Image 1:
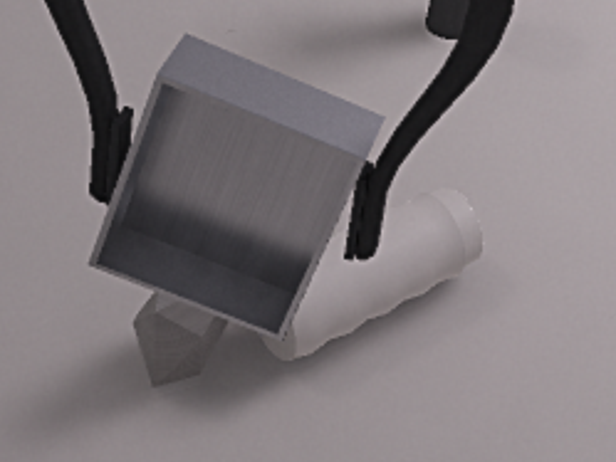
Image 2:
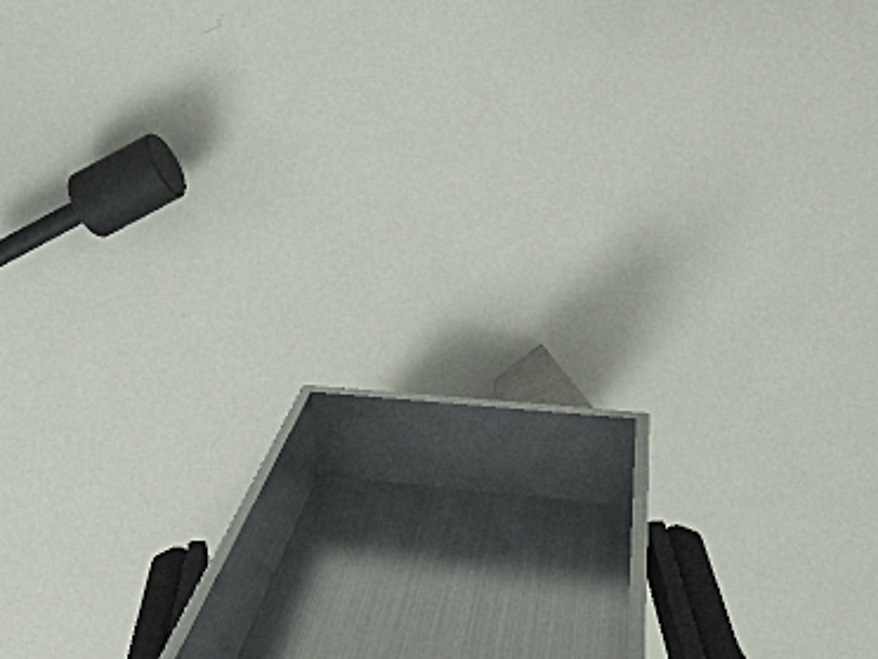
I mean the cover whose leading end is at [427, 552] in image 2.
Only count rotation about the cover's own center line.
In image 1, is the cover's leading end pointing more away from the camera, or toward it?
Toward

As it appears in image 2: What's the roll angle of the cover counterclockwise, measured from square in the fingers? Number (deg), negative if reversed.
-13

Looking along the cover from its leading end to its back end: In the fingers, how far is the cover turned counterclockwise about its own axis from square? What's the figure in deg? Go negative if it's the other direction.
-13
